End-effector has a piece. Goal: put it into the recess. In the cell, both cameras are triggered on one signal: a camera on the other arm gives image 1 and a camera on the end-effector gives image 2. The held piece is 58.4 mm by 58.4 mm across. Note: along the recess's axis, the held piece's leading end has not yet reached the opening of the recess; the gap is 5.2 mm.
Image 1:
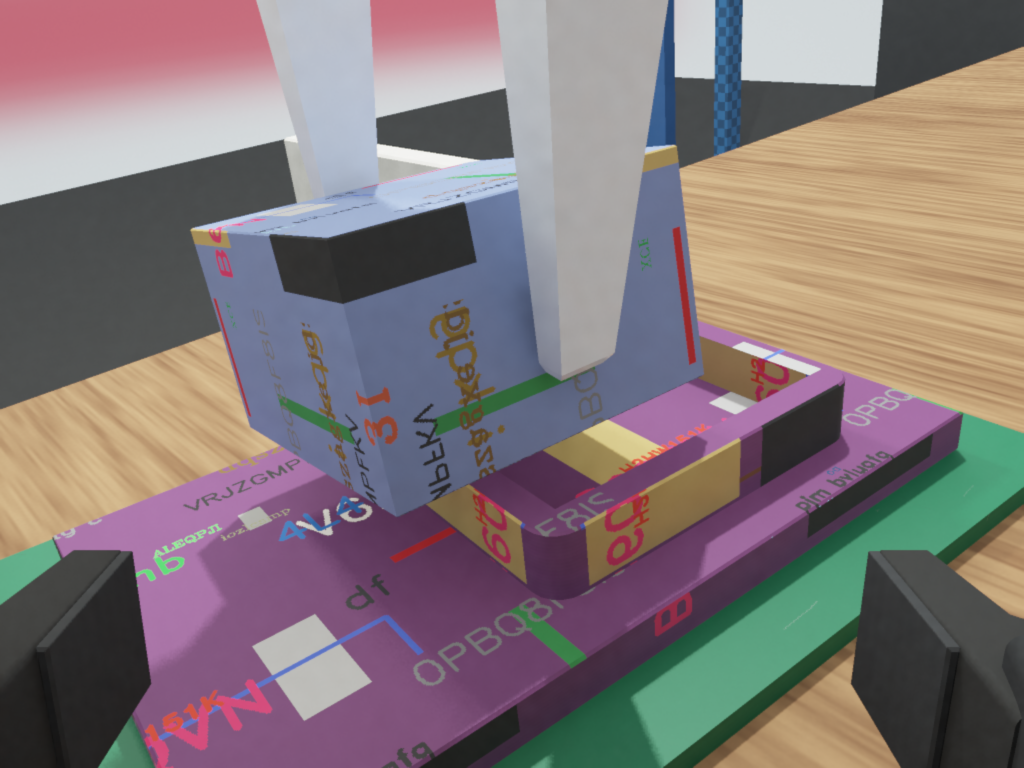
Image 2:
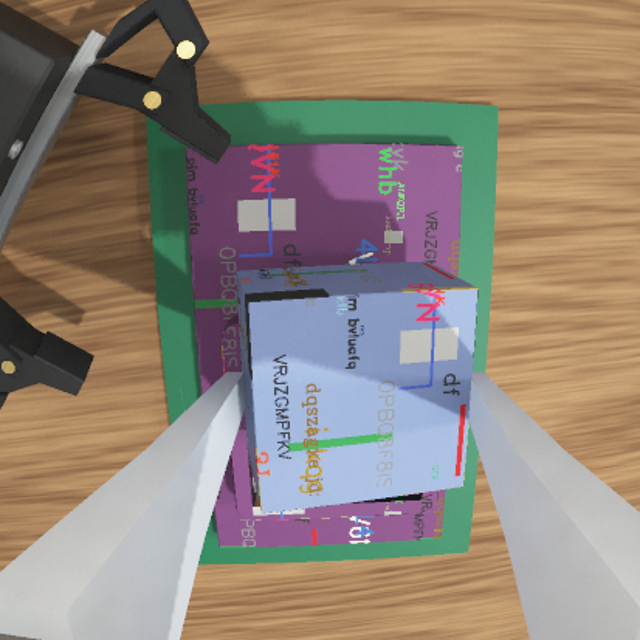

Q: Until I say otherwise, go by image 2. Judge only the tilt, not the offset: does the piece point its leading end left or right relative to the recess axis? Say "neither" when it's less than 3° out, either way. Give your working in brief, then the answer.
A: Leading end at (335, 357)
30 mm back along its center line: (360, 393)
If it were straight, that would be at (342, 393)
The difference has a component of 18.0 px right
At about 3.75 px/mm, that's 18.0 / 3.75 = 4.8 mm
Its rear end leans asin(4.8 / 30) = 9° that way, so its leading end points left
So: left
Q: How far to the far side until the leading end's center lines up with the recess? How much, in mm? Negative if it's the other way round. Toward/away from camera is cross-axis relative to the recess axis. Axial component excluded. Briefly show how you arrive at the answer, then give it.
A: Image 2: leading end at (335, 357), recess at (336, 426)
Image 1: leading end at (464, 403), recess at (577, 379)
Let g be the gap along the axis, d the offset away from image 2's camera, and s the offset to the right in image 2
s ≈ 3.0 mm
In image 2 it looks -21.3 mm out along the axis: 0.43 g + 0.9 d - 0.01 s = -21.3
In image 1 it looks -2.9 mm out along the axis: 0.89 g + 0.32 d + 0.31 s = -2.9
Solving: g = 5.1 mm, d = -26.1 mm
So: 26.1
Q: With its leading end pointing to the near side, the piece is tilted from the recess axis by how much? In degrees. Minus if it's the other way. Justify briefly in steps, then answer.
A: Leading end at (335, 357)
30 mm back along its center line: (360, 393)
If it were straight, that would be at (342, 393)
The difference has a component of 3.3 px to the far side
At about 3.46 px/mm, that's 3.3 / 3.46 = 1.0 mm
Its rear end leans asin(1.0 / 30) = 2° that way, so its leading end points to the near side
So: 2
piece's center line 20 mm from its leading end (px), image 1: (440, 293)
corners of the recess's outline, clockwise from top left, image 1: (365, 383), (592, 297), (809, 375), (555, 509)
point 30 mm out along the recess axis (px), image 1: (567, 228)
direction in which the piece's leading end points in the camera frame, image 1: [0.18, 0.93, 0.32]
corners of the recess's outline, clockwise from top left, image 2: (240, 342), (430, 337), (422, 500), (252, 507)
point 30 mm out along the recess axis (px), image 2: (343, 470)
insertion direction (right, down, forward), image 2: [-0.08, -0.37, 0.93]
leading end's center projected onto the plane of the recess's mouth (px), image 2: (334, 352)
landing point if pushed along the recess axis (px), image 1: (467, 429)
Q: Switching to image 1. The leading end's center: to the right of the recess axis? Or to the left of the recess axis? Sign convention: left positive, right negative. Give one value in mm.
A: 21.2
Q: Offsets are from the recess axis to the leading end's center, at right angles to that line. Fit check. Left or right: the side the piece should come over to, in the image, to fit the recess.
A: Right
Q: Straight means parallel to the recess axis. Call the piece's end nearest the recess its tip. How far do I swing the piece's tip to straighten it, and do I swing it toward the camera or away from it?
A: 8°, away from the camera
